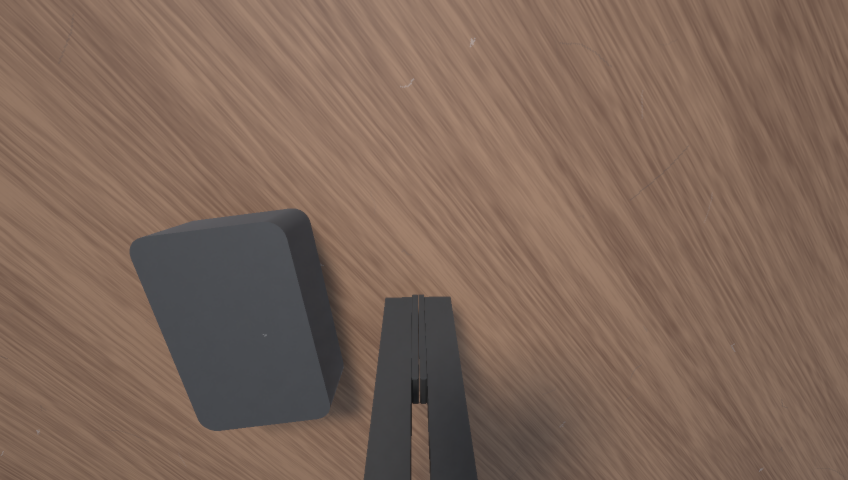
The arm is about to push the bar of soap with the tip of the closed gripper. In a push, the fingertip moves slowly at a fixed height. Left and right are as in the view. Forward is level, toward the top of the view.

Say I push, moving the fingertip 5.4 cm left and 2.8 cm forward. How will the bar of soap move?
It slides, and turns counterclockwise by about 30° (seen from above).

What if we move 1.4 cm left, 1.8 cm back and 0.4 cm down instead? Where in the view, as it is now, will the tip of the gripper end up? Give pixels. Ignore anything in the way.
(383, 341)

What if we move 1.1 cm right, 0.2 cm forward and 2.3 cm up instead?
(451, 334)
